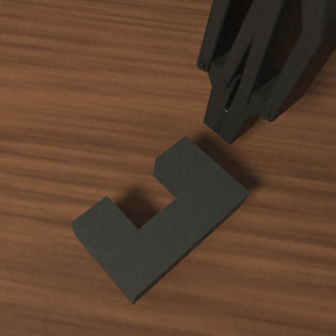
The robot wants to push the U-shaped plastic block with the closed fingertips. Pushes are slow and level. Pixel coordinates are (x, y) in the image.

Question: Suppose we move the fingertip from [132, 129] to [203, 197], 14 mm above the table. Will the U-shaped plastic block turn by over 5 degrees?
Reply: Yes
